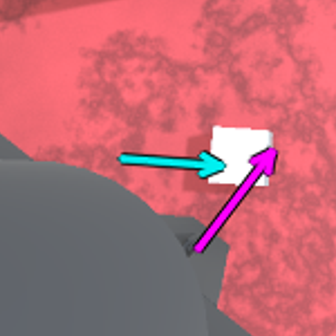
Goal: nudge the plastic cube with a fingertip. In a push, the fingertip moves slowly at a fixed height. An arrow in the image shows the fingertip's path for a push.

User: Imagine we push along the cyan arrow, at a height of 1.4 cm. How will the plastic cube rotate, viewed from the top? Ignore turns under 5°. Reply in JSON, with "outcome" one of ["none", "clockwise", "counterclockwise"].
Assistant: {"outcome": "counterclockwise"}
